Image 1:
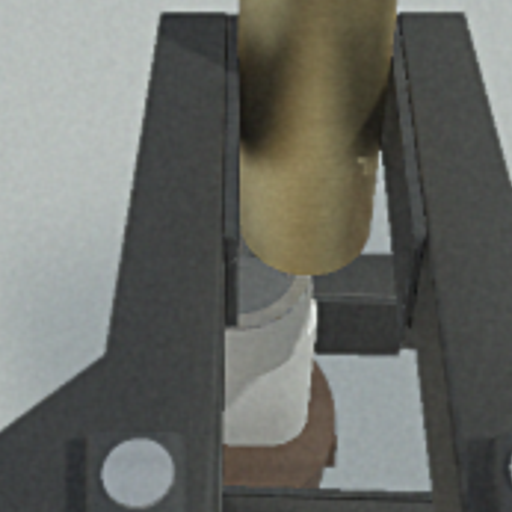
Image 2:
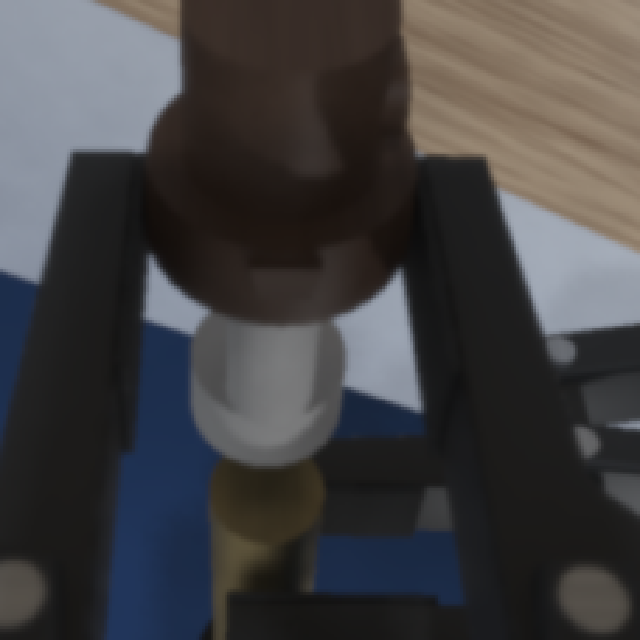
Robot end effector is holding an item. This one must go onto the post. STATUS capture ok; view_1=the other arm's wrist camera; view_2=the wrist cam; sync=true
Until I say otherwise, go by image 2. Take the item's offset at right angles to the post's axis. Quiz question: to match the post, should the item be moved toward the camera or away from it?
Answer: Toward it
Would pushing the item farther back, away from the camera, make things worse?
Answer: Yes
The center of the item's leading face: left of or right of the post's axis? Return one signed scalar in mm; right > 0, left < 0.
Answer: -1
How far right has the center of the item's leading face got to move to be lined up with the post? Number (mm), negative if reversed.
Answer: 1
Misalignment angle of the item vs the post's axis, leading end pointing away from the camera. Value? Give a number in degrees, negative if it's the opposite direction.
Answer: -1
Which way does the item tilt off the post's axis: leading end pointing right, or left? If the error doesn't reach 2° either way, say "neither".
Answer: neither
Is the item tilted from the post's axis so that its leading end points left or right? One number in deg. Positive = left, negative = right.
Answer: 1
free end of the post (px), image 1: [305, 221]
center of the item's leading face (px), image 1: [233, 260]
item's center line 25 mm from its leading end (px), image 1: [232, 380]
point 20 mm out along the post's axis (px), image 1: [300, 324]
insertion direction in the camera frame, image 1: [0.00, -0.70, -0.71]
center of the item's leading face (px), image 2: [265, 401]
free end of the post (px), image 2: [266, 489]
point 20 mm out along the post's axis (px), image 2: [270, 397]
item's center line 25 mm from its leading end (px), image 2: [274, 267]
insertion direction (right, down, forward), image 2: [0.00, 0.71, 0.70]
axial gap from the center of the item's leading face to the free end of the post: 7 mm
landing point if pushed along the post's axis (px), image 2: [264, 433]
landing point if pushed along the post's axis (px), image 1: [232, 219]
